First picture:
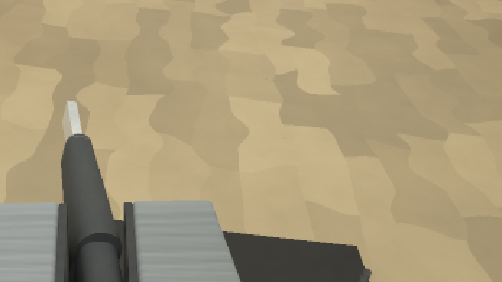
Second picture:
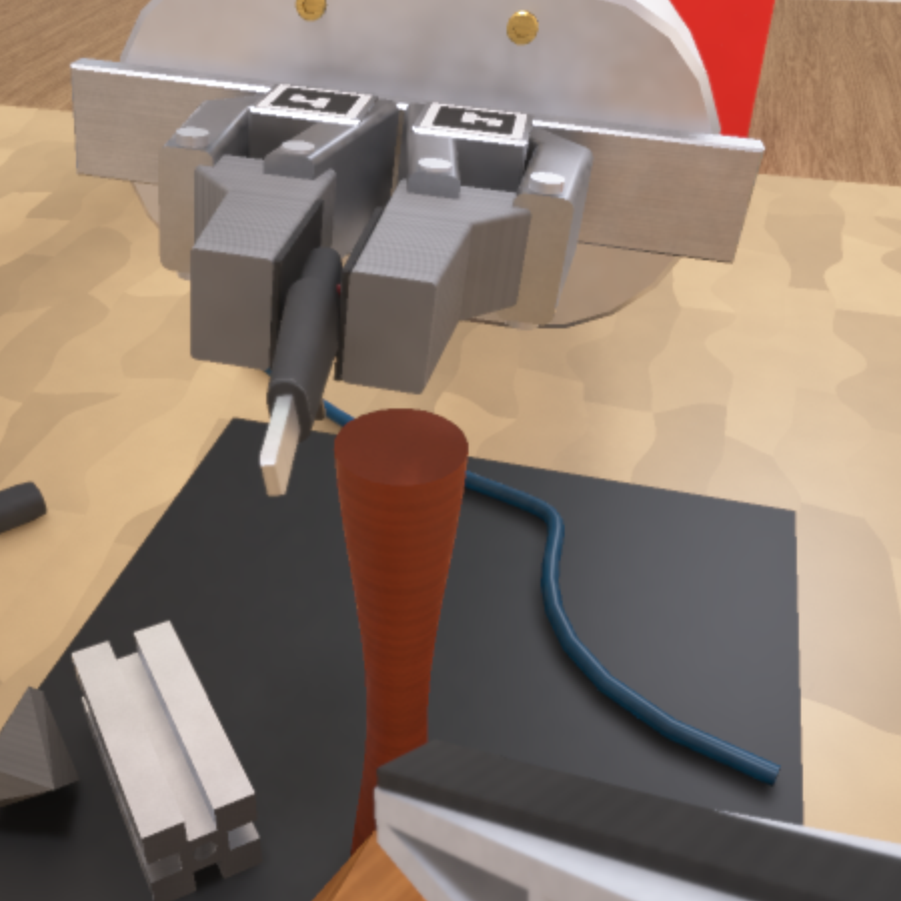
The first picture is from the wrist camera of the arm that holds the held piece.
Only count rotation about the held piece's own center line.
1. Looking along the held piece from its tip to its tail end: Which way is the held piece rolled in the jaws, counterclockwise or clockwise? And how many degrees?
Counterclockwise, 13.4°

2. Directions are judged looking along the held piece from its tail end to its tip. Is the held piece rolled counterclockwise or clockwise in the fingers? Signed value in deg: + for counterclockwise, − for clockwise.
-13.4

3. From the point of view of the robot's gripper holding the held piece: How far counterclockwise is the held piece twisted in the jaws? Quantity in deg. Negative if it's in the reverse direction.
-13.4

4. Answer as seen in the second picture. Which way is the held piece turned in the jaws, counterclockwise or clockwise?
Counterclockwise
